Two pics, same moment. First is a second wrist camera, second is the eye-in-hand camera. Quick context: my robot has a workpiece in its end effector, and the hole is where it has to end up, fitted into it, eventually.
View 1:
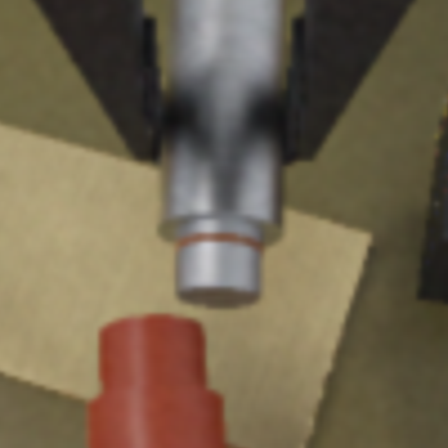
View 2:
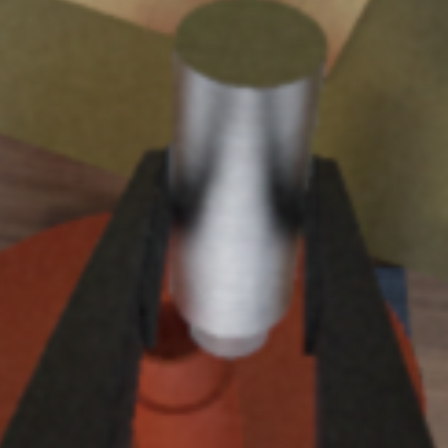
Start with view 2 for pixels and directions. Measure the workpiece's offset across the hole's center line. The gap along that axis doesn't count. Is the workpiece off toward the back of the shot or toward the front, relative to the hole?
Toward the front

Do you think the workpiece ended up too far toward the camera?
Yes

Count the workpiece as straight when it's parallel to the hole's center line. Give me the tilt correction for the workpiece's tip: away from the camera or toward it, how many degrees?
Toward the camera, 5°

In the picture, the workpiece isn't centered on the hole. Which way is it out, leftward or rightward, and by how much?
Rightward, 9.4 mm

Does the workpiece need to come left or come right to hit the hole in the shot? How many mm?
Left, 9.4 mm

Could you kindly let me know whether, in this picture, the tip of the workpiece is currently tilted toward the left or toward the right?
The tip is tilted toward the left.

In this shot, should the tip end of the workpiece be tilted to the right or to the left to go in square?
It should be tilted to the right.

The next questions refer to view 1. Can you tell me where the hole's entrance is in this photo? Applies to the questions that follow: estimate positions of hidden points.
(151, 331)

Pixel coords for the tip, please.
(217, 297)

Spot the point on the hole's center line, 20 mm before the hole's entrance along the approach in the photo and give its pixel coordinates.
(144, 206)

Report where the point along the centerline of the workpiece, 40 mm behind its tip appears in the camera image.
(226, 50)

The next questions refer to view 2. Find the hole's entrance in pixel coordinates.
(171, 328)

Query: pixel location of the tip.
(229, 326)

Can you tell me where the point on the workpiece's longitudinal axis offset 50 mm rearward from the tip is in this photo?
(247, 80)

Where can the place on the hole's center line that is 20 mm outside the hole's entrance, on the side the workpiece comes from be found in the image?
(158, 240)

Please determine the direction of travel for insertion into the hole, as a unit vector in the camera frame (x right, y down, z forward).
[-0.06, 0.75, 0.66]

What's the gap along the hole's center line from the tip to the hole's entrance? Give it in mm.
3.6 mm

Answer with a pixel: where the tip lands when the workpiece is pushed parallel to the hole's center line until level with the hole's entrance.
(231, 341)

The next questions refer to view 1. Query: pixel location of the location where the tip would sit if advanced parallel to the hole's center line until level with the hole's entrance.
(219, 321)

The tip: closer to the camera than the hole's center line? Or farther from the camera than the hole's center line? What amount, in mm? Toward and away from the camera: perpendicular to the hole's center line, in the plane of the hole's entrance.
Closer, 2.7 mm

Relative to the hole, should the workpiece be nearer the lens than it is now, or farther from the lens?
Farther
